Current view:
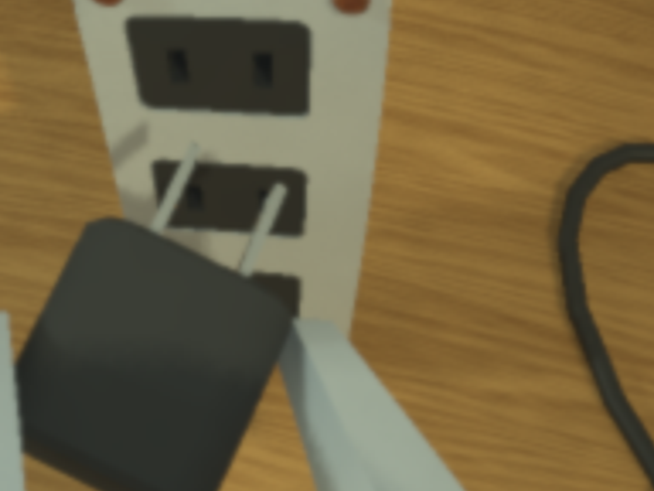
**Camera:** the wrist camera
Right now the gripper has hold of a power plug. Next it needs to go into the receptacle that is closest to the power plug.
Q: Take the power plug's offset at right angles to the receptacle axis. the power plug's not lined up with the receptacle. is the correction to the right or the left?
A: to the left
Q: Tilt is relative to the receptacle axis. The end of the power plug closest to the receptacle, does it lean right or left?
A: It leans right.
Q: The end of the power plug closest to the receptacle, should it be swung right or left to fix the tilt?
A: It should be swung left.
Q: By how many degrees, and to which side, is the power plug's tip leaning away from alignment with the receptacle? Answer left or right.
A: 16 degrees, right
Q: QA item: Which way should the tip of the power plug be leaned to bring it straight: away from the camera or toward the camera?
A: The tip should be leaned 8° away from the camera.
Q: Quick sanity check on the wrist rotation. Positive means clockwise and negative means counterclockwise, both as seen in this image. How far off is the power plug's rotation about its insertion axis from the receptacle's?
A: 17°
